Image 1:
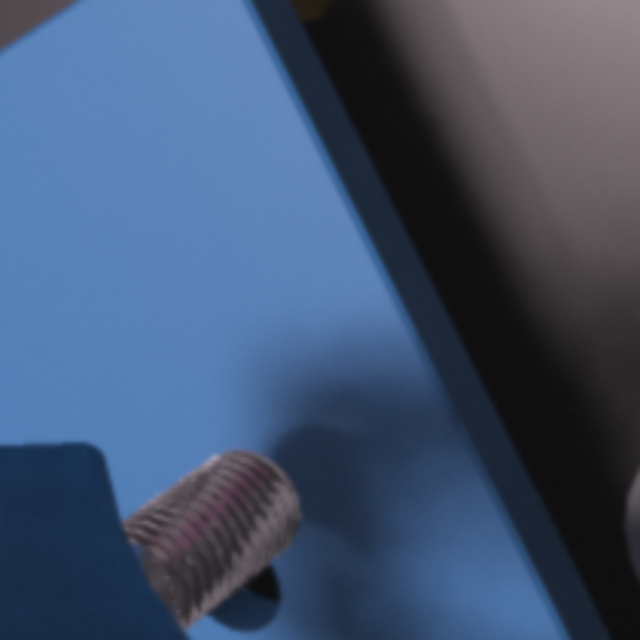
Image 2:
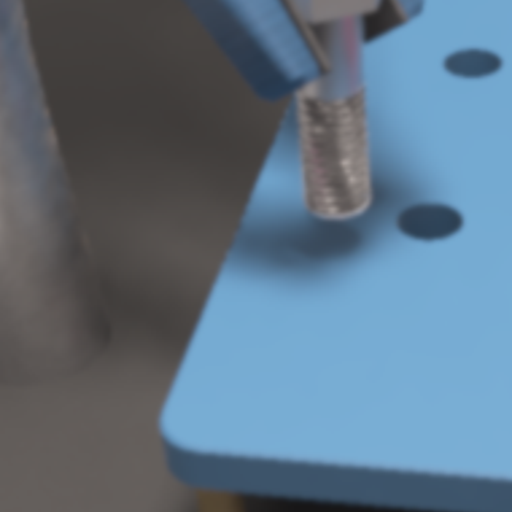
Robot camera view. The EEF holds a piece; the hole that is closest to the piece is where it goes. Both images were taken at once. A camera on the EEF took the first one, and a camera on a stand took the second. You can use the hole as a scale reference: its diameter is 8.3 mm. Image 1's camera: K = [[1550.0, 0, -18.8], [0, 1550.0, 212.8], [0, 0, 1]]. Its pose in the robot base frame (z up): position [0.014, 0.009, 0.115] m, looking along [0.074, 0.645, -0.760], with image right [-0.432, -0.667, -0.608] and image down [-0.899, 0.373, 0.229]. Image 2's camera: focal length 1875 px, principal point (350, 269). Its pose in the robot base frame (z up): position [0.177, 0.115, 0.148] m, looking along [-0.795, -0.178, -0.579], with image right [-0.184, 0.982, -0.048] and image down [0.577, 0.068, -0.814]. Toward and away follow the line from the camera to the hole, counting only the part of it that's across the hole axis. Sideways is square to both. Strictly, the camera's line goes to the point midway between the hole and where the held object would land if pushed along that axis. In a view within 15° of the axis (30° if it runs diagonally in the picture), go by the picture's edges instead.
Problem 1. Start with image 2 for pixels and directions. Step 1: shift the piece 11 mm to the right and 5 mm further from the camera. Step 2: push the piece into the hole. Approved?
Yes. It's already straight, so go ahead.
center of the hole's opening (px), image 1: (232, 582)
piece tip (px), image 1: (252, 500)
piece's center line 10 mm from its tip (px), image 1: (178, 556)
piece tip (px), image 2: (337, 201)
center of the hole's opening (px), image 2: (430, 221)
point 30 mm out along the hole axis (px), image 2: (423, 1)
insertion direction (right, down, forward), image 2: [0.05, 0.81, 0.58]
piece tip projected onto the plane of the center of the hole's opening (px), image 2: (339, 248)
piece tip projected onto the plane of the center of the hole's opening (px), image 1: (295, 466)
